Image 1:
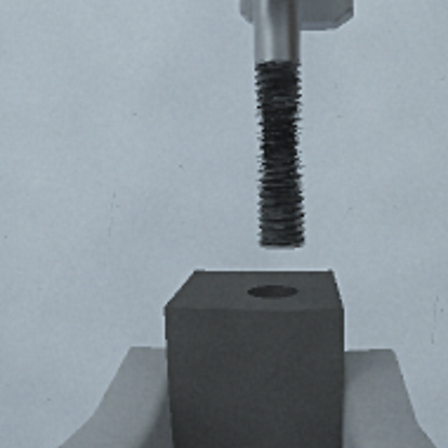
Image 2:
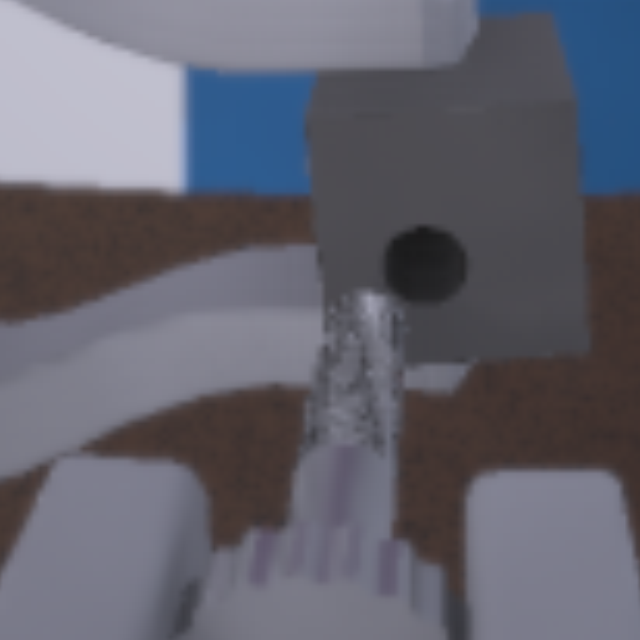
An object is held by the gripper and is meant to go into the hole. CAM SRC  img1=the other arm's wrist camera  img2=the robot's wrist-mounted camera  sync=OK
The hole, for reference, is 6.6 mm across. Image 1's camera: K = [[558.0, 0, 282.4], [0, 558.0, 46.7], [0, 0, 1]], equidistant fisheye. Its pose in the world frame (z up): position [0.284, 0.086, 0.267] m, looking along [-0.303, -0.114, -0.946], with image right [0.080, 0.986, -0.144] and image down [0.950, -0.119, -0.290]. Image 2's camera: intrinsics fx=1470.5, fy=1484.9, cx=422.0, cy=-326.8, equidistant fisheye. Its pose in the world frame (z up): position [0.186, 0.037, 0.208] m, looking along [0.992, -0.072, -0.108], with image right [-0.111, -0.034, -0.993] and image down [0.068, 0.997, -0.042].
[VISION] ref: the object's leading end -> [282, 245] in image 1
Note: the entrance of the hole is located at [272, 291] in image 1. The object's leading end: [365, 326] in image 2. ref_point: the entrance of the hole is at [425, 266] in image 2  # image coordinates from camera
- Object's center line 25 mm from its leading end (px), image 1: [277, 42]
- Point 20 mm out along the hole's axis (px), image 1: [270, 140]
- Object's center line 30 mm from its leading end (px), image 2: [335, 555]
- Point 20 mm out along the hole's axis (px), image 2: [420, 389]
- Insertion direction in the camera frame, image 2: [0.02, -0.01, 1.00]
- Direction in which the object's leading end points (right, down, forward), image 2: [0.02, 0.00, 1.00]
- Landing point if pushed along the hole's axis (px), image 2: [369, 286]
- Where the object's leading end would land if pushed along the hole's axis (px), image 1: [283, 300]
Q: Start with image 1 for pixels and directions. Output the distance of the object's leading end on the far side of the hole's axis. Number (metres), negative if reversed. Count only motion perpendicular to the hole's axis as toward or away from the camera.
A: -0.0044
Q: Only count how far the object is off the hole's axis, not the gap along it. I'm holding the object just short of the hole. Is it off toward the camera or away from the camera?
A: It's off toward the camera.
